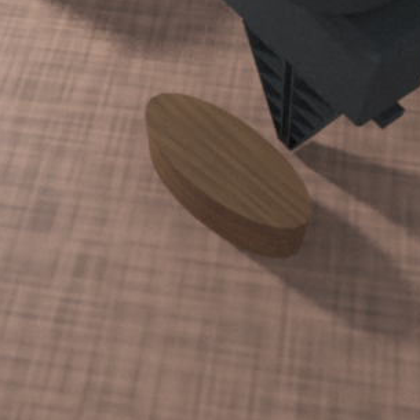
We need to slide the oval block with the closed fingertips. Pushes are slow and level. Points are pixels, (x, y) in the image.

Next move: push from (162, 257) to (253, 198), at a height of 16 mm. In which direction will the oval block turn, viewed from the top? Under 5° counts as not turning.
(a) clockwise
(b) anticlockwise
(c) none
b
